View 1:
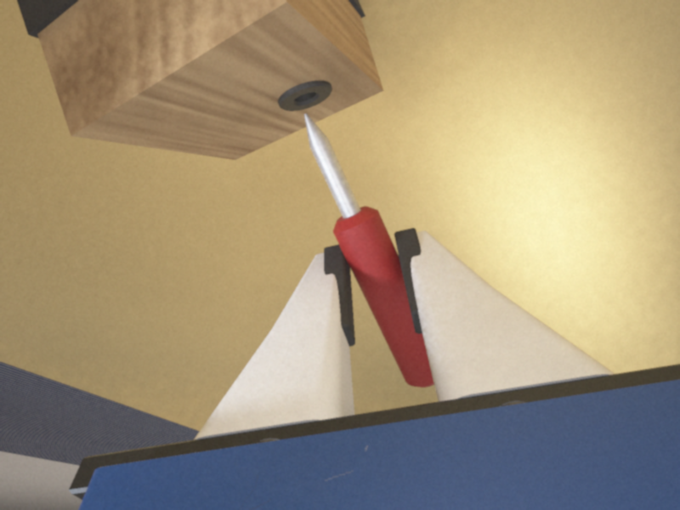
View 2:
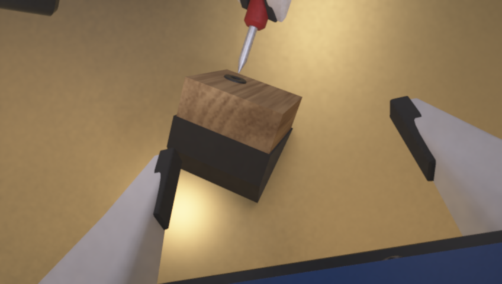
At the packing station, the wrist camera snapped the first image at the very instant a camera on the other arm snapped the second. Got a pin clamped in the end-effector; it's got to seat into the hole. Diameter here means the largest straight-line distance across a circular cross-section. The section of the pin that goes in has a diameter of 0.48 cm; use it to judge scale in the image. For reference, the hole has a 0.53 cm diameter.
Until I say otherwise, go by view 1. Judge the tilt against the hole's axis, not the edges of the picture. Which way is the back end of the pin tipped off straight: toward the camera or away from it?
The back end is tipped away from the camera.
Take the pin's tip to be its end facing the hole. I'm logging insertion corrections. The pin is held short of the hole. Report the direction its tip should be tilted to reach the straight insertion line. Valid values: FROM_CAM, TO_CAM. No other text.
FROM_CAM
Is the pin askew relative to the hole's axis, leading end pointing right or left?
left
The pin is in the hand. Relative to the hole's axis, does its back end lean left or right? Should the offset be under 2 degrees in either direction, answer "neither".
right
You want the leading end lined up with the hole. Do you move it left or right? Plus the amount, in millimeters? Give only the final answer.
1.2 mm right
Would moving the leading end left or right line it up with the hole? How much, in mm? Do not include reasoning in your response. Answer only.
1.2 mm right
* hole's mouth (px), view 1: [306, 99]
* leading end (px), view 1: [305, 113]
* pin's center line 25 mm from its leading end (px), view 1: [350, 210]
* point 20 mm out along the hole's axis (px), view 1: [332, 181]
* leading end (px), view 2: [238, 73]
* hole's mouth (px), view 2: [235, 77]
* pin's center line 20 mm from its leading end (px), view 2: [250, 37]
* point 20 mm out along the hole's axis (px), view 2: [245, 42]
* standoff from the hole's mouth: 3.3 mm
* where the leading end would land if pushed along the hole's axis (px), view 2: [236, 78]
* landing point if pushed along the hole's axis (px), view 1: [301, 100]
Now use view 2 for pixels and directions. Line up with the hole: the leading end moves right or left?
left
